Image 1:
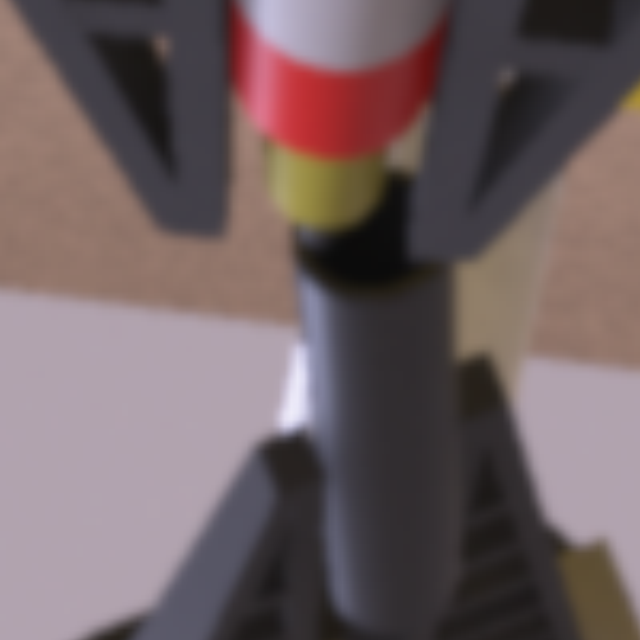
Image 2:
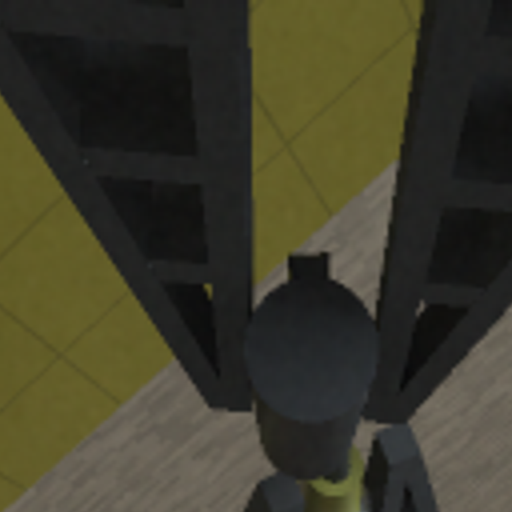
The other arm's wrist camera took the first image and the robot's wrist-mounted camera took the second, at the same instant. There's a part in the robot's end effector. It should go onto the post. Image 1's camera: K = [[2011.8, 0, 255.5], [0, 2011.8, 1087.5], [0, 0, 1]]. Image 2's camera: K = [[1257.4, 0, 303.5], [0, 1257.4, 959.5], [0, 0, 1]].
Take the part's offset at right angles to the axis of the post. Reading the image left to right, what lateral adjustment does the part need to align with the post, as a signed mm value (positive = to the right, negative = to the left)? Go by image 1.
-4 mm
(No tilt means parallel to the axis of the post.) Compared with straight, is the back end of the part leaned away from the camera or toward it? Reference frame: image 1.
Toward the camera
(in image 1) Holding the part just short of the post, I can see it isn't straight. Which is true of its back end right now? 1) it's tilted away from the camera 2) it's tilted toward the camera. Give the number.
2
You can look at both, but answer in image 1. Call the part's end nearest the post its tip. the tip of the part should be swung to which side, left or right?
right
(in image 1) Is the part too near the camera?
No
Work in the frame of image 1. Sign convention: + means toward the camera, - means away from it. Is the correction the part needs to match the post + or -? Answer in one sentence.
The correction is +.
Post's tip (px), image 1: (319, 229)
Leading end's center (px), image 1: (373, 231)
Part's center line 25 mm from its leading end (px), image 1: (384, 427)
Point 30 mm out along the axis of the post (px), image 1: (305, 382)
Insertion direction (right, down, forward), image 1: [0.01, -0.03, -1.00]
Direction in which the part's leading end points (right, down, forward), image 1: [-0.10, -0.28, -0.96]
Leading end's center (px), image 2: (306, 430)
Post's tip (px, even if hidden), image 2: (338, 439)
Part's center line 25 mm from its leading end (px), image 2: (308, 397)
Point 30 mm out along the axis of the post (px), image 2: (353, 323)
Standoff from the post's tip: 3 mm
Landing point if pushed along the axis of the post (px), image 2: (305, 439)
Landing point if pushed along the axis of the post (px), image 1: (376, 212)
